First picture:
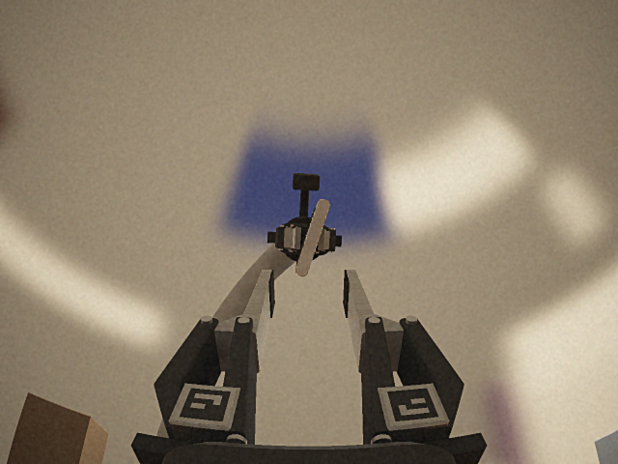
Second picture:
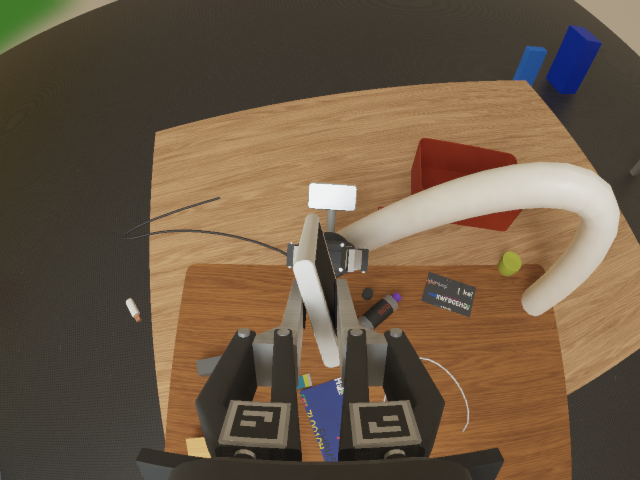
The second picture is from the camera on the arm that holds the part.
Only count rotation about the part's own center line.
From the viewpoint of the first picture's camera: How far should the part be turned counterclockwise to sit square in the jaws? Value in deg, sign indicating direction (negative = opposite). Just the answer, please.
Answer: +15
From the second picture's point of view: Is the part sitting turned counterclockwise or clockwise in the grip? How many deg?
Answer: 15 degrees counterclockwise
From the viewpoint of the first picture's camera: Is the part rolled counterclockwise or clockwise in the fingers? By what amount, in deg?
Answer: 15 degrees clockwise
